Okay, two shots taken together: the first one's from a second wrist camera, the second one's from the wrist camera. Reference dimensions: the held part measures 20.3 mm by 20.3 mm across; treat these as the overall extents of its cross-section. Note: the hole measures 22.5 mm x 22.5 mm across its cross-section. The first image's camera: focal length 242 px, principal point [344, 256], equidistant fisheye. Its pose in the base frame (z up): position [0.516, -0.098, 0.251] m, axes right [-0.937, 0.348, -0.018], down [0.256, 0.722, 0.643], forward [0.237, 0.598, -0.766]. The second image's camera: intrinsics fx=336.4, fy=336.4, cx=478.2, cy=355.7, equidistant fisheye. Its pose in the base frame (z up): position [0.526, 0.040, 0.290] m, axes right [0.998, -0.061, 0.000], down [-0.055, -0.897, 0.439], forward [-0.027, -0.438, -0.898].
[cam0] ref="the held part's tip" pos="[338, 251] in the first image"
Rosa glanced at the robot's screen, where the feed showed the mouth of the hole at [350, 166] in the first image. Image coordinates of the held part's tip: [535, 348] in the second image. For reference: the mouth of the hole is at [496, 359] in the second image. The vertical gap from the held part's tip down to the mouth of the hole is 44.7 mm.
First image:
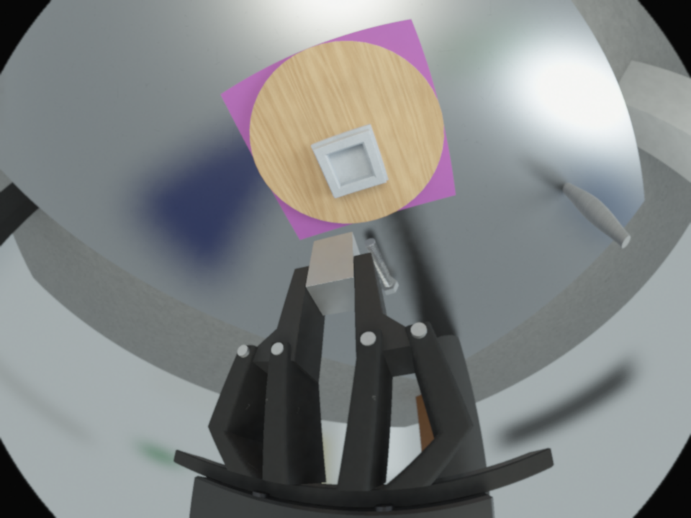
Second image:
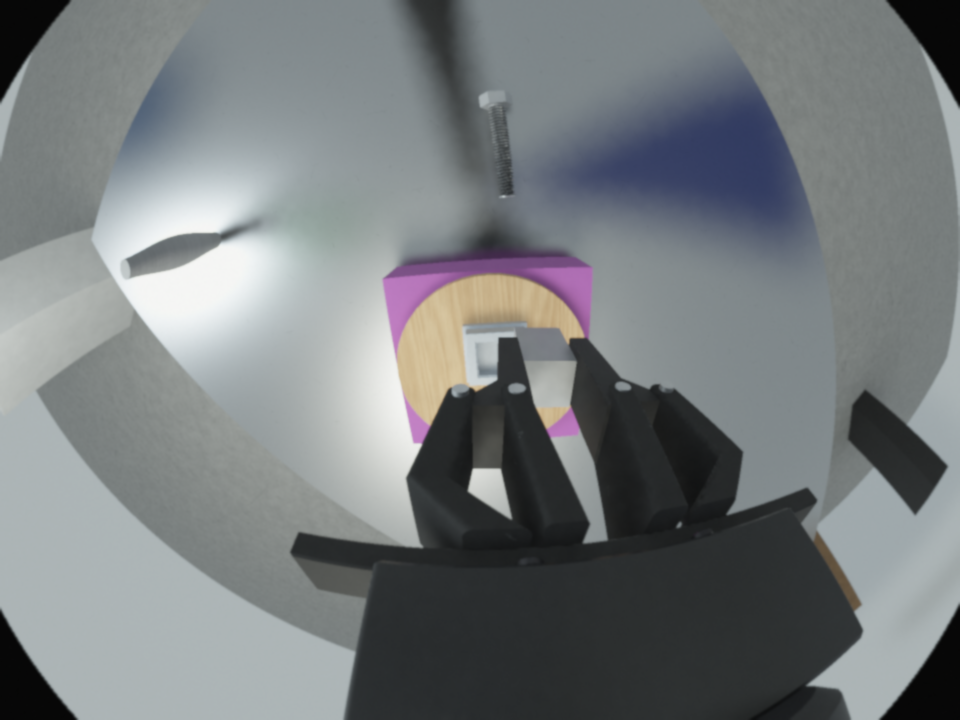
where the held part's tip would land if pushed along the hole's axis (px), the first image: [341, 210]
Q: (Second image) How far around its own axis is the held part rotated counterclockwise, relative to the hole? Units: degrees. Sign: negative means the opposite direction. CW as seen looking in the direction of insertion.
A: -3
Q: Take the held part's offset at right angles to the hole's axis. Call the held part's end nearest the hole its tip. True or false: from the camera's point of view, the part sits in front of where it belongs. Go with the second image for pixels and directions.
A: True
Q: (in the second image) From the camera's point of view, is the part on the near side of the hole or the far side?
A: The near side.
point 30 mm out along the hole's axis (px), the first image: [351, 185]
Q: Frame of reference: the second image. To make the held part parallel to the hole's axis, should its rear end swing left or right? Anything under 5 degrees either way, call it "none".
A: none
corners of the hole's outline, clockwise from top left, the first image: [326, 156], [362, 143], [374, 176], [340, 187]
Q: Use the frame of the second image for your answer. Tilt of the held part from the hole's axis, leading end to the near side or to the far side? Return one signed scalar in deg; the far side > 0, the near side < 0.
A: -1
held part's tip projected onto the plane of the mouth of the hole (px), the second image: [523, 315]
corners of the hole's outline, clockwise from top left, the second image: [476, 343], [514, 341], [515, 374], [479, 376]
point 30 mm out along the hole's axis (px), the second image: [499, 384]
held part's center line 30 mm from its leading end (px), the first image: [337, 294]
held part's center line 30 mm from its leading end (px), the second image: [546, 382]
